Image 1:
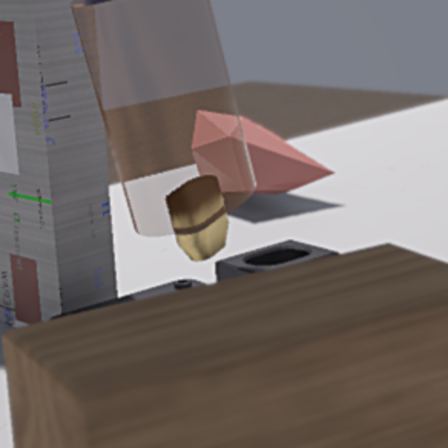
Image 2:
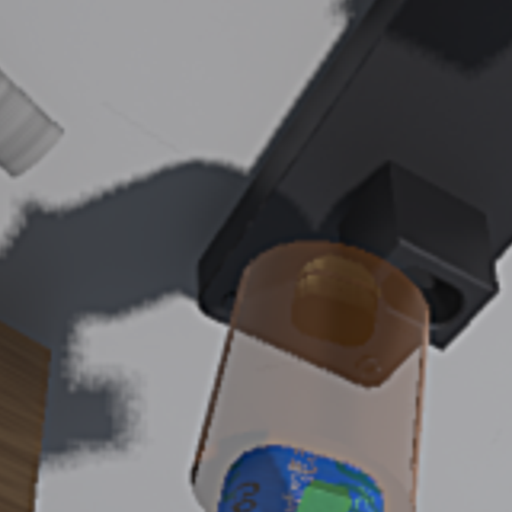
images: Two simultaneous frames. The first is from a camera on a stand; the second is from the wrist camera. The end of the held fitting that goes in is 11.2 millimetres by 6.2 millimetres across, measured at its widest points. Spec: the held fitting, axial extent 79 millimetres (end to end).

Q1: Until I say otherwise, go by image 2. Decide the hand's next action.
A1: Swing the held fitting's rear end 7 degrees to the right and 9 degrees away from the viewer, pivoting on its leading end. Twist it 17 degrees clockwise, as seen from its rear end. Move the held fitting 10.9 mm to the right and 10.1 mm away from the viewer. Then slide it straight in.
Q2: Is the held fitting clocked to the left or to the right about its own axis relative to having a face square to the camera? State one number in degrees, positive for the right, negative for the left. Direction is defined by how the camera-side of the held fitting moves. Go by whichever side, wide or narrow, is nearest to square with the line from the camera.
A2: 9
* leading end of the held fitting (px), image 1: (208, 252)
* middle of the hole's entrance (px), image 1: (277, 255)
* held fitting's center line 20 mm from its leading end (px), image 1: (179, 141)
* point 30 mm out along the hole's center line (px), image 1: (268, 87)
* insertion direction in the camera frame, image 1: [0.07, 0.98, 0.18]
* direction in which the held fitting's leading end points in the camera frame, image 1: [0.25, 0.93, 0.27]
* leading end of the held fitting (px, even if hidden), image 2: (340, 272)
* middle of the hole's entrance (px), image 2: (422, 299)
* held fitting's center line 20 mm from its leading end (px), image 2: (326, 358)
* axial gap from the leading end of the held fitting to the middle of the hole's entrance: 4.0 mm
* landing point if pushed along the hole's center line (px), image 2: (338, 253)
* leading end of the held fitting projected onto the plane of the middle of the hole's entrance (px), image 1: (210, 274)
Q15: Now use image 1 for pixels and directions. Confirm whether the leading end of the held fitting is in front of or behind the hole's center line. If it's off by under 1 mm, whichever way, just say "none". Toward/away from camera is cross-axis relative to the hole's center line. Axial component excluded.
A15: in front
